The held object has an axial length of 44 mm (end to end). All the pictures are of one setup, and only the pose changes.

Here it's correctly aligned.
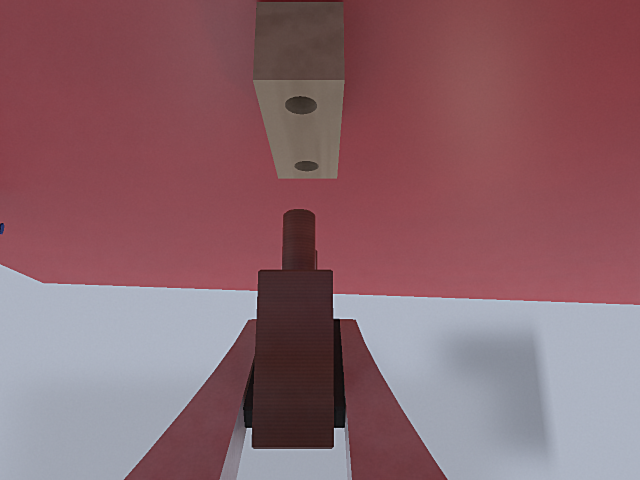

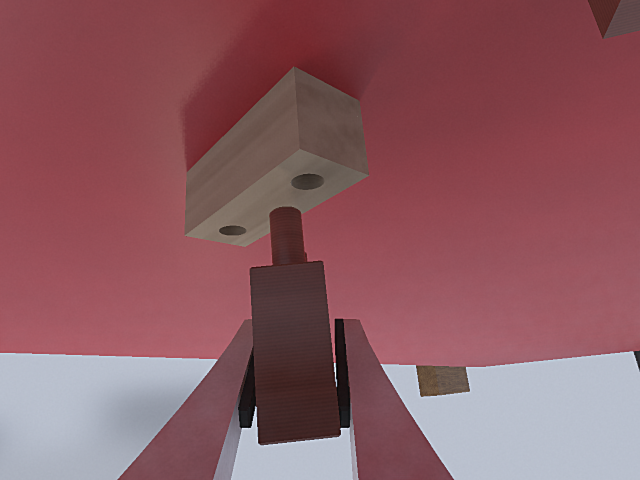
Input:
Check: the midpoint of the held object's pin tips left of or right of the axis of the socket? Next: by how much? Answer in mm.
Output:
5.7 mm right

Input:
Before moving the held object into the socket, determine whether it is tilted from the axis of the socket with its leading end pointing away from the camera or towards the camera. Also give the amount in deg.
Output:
3 degrees towards

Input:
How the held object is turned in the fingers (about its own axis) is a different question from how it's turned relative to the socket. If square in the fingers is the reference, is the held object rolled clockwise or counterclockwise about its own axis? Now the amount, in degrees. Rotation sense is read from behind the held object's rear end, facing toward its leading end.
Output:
0 degrees

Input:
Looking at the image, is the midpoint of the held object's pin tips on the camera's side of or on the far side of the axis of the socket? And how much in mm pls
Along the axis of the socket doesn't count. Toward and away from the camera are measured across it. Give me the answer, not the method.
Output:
4.6 mm to the far side

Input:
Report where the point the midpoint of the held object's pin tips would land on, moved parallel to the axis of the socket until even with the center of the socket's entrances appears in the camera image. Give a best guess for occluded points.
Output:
(289, 215)

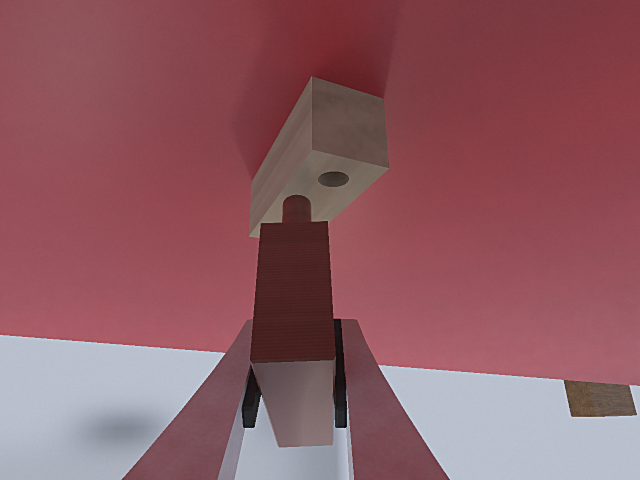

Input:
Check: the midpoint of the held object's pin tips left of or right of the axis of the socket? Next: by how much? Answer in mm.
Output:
1.9 mm left

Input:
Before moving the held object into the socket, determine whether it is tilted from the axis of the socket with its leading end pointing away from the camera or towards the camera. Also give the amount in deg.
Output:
18 degrees away

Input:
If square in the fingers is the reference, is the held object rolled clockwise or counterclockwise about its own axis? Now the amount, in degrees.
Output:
0 degrees

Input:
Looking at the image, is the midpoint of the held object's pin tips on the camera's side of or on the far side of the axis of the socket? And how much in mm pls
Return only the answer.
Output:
4.8 mm to the far side

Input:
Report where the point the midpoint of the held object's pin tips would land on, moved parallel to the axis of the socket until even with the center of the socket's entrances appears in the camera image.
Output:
(300, 215)

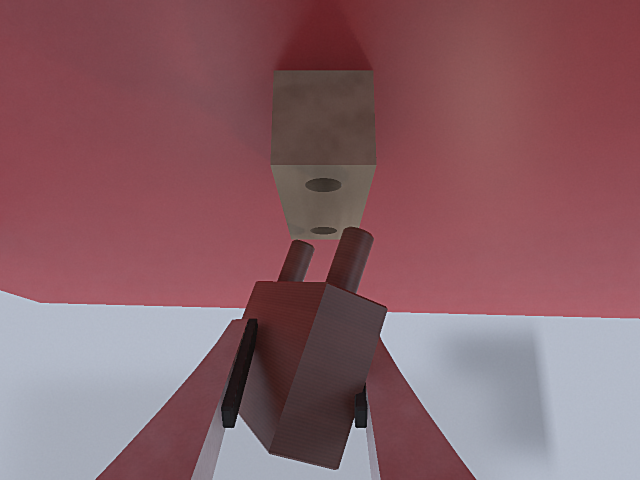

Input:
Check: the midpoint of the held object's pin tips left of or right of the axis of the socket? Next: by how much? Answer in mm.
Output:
1.1 mm right

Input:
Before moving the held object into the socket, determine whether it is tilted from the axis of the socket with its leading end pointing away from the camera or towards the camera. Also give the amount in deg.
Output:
1 degree towards

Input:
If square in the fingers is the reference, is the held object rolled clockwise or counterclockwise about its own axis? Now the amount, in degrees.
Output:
25 degrees clockwise

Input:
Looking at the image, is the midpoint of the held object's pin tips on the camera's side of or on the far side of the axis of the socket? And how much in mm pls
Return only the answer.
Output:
6.1 mm to the far side

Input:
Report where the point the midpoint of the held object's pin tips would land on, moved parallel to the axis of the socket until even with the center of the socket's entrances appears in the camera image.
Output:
(328, 219)

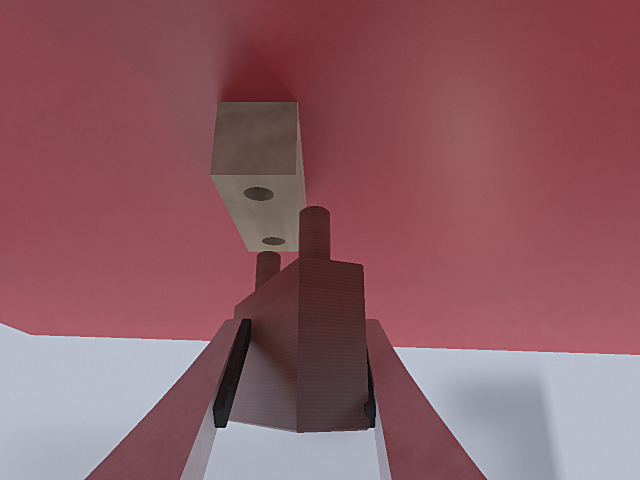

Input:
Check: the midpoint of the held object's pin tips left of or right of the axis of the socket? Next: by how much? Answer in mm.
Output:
5.8 mm right

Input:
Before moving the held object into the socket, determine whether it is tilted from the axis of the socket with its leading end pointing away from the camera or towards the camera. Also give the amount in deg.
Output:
0 degrees

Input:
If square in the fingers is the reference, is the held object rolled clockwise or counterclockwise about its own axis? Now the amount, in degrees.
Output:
25 degrees clockwise

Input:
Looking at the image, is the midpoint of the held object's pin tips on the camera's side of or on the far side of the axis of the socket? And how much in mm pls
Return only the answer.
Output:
8.4 mm to the camera's side

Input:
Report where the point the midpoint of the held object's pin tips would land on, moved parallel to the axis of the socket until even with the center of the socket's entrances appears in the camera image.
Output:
(289, 209)

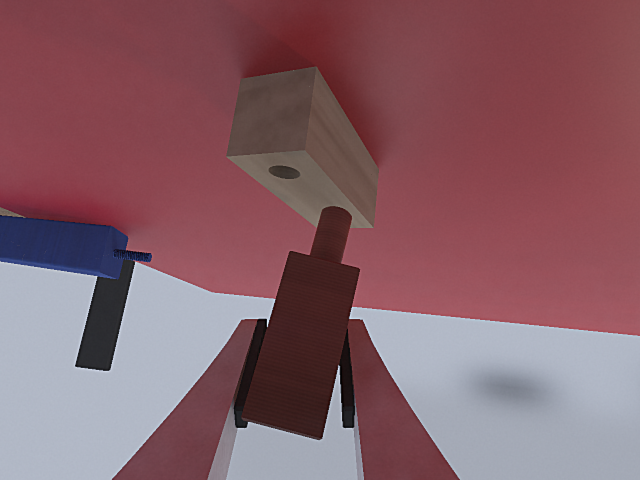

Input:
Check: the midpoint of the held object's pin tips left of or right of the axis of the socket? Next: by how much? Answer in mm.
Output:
6.1 mm right

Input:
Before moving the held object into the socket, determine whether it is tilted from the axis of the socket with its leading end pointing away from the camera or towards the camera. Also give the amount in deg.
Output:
6 degrees away

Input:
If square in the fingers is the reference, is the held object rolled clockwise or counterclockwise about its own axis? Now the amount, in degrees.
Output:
4 degrees clockwise

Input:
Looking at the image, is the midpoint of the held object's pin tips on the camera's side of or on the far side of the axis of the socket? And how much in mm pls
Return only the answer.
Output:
1.0 mm to the camera's side

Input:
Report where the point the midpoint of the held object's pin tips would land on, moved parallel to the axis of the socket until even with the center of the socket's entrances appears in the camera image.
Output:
(335, 199)

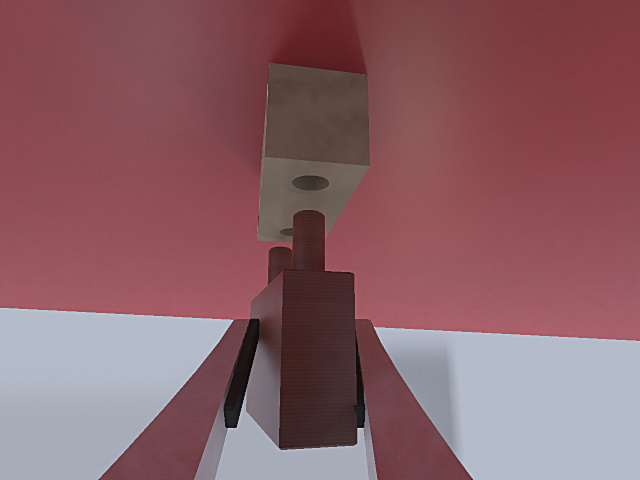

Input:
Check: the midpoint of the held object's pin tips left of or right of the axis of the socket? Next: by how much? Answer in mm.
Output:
1.7 mm left

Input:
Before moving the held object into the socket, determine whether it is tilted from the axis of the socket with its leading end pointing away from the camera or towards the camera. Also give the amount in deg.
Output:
2 degrees towards

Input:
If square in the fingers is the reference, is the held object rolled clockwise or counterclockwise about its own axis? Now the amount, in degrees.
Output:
16 degrees clockwise

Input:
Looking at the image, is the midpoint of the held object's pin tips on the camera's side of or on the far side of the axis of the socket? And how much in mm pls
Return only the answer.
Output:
7.7 mm to the far side

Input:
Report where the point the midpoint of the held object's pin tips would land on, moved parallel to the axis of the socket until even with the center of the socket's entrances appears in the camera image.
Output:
(293, 222)

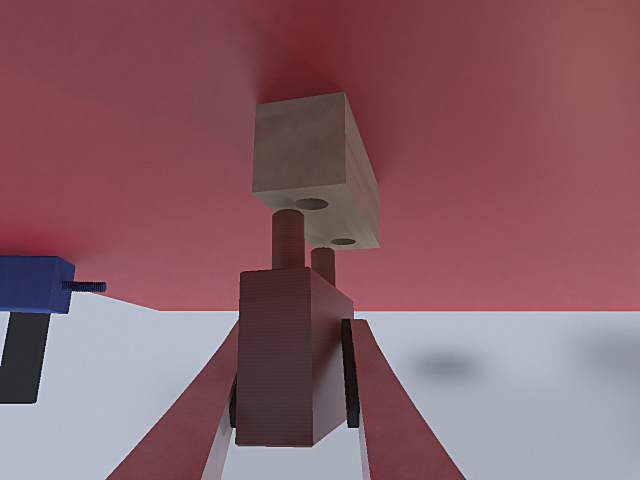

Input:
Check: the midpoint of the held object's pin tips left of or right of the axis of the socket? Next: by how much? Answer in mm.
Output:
5.3 mm left

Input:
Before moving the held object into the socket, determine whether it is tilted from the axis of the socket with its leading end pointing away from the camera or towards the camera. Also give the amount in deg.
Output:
1 degree away

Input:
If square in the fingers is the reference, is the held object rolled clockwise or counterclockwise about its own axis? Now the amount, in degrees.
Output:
13 degrees counterclockwise

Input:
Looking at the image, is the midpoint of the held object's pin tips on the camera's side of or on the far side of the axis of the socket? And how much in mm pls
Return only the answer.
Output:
1.2 mm to the far side

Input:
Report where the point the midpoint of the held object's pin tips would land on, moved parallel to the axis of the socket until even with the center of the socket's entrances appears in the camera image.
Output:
(308, 227)
